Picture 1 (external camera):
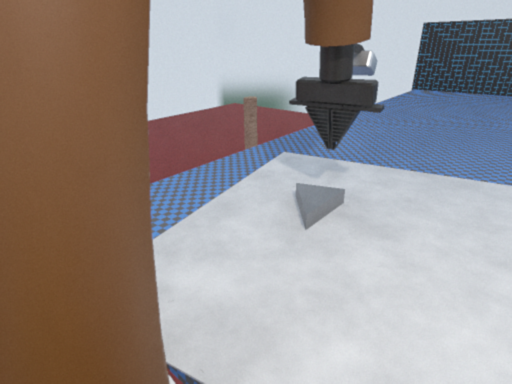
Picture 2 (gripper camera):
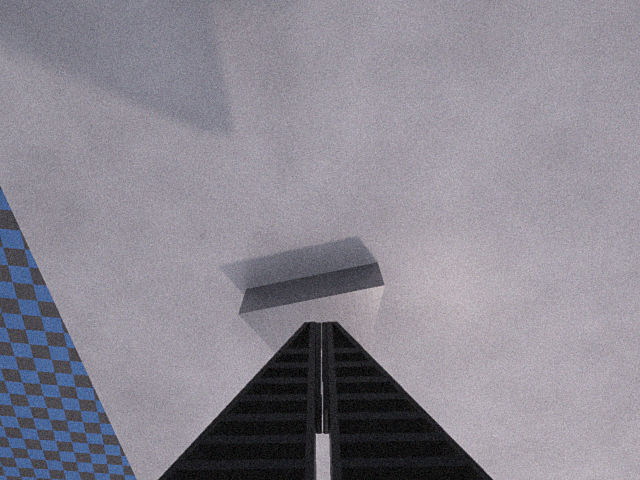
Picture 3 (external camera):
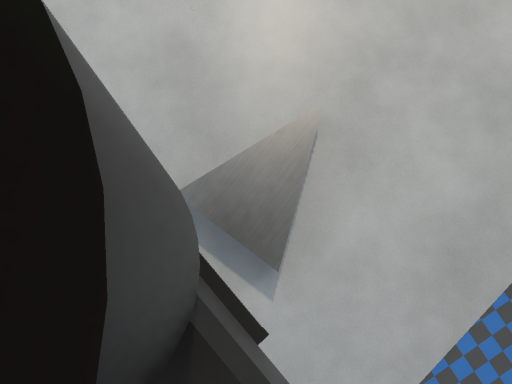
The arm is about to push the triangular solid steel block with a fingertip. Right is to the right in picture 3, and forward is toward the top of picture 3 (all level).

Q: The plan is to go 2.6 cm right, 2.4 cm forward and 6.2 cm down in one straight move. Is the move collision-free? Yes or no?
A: No
